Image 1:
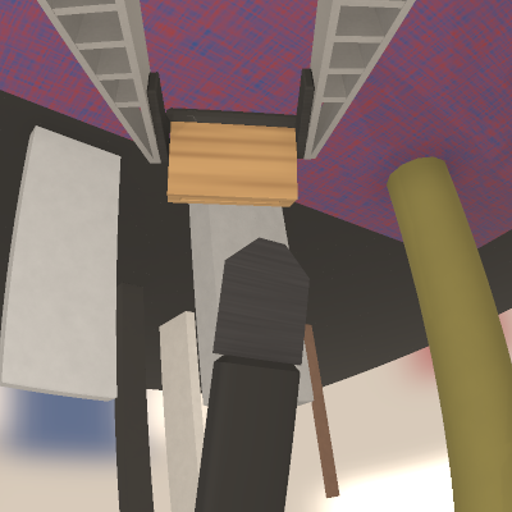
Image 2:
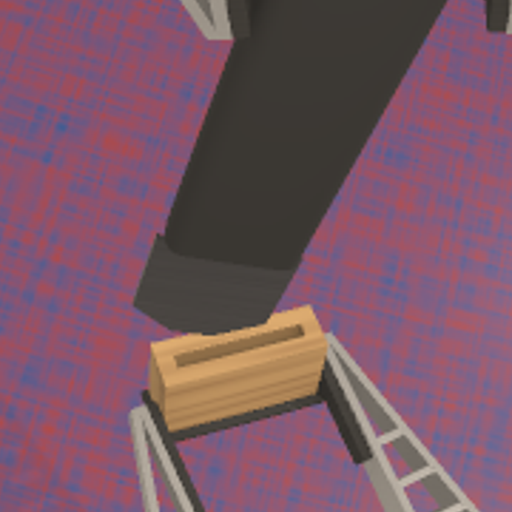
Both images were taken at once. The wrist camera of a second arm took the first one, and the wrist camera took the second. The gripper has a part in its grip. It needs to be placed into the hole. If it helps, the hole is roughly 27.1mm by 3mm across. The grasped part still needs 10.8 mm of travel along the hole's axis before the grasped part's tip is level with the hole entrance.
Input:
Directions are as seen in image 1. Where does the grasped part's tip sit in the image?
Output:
[271, 241]
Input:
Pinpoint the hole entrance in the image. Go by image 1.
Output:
[231, 200]
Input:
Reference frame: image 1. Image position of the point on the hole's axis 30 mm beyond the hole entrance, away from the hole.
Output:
[229, 312]
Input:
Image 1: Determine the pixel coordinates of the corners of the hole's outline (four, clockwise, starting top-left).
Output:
[181, 197], [281, 201], [279, 203], [180, 200]
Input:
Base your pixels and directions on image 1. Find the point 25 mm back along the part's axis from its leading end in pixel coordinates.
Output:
[261, 333]
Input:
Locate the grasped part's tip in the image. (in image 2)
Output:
[190, 332]
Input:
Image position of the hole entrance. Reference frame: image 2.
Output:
[240, 345]
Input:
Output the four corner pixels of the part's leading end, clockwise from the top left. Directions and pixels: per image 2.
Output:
[170, 328], [211, 333], [211, 336], [170, 330]
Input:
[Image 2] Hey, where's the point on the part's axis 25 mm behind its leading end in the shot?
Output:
[220, 267]
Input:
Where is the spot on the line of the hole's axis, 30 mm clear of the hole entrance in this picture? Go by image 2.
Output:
[253, 258]
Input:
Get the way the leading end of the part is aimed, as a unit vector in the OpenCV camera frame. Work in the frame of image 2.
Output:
[-0.36, 0.63, 0.69]
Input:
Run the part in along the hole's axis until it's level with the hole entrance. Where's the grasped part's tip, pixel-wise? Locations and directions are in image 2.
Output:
[188, 360]
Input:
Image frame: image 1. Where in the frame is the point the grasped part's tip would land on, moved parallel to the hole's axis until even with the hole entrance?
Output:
[271, 201]
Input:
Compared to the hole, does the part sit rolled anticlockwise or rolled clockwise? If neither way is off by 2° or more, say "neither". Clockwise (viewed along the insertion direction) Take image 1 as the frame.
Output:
Clockwise
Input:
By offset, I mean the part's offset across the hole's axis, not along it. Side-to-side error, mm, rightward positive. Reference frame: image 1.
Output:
11.0 mm
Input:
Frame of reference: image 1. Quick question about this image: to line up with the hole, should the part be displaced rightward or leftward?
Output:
It should be displaced leftward.
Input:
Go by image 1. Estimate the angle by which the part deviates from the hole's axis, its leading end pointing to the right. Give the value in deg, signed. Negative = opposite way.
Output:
6
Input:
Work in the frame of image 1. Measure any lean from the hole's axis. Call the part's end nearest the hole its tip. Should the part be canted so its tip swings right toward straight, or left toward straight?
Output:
Left
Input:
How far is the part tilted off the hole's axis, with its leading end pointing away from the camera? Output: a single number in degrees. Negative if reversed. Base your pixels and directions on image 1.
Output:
9
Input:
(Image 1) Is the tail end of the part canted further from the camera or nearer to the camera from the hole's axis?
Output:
Nearer
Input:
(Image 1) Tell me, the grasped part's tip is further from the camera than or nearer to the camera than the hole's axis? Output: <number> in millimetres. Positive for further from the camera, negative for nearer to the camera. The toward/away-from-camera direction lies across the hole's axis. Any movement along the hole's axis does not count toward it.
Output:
0.9
